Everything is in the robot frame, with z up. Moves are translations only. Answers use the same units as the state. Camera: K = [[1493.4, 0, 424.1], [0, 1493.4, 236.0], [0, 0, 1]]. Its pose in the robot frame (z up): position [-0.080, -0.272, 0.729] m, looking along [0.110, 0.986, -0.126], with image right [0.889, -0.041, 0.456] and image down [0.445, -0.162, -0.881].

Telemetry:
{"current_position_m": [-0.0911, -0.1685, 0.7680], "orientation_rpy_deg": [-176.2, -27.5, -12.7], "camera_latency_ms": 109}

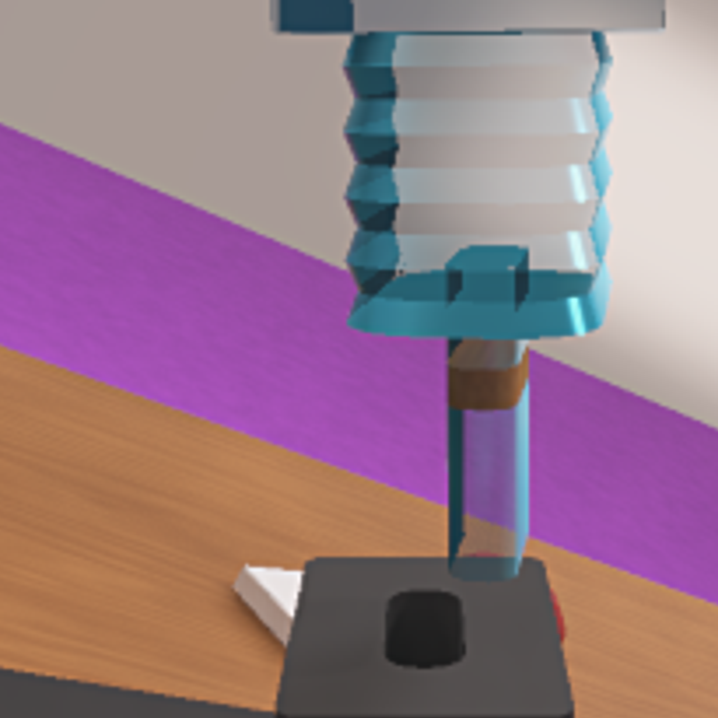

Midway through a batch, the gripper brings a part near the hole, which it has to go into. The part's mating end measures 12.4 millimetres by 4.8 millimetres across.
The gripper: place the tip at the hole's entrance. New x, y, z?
[-0.0928, -0.1689, 0.7611]
